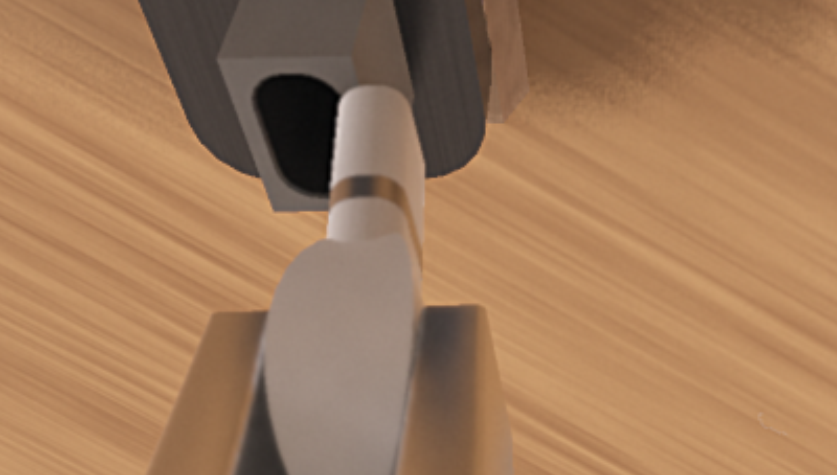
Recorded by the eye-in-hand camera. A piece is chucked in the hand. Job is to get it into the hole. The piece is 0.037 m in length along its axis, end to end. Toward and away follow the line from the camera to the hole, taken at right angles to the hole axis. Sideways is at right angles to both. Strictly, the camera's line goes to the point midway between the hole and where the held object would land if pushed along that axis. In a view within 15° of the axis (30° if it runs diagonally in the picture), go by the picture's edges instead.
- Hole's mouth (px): (310, 138)
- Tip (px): (384, 135)
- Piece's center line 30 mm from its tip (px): (365, 439)
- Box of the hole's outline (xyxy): [255, 76, 360, 196]
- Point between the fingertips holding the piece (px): (372, 384)
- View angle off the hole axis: 39 degrees
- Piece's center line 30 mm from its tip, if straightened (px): (322, 420)
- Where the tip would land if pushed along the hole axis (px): (386, 125)

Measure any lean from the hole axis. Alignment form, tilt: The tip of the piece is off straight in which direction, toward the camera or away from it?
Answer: The tip is off straight by 2° toward the camera.

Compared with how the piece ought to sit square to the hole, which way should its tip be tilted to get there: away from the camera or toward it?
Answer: Away from the camera

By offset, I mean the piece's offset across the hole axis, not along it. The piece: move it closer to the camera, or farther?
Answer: Farther

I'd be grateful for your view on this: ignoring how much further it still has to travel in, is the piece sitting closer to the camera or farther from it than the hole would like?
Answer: closer

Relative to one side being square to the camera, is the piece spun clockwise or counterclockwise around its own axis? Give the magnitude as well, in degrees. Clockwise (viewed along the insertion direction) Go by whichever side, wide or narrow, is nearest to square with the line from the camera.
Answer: Counterclockwise, 15 degrees

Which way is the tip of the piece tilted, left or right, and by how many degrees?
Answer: Left, 6 degrees

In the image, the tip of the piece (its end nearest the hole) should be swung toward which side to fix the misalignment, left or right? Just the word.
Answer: right
